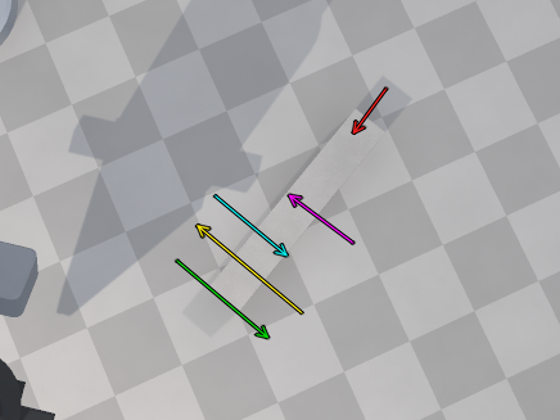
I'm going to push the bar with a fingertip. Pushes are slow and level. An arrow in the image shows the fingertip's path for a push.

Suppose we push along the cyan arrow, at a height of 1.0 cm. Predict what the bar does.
It slides, and turns counterclockwise by about 25° (seen from above).
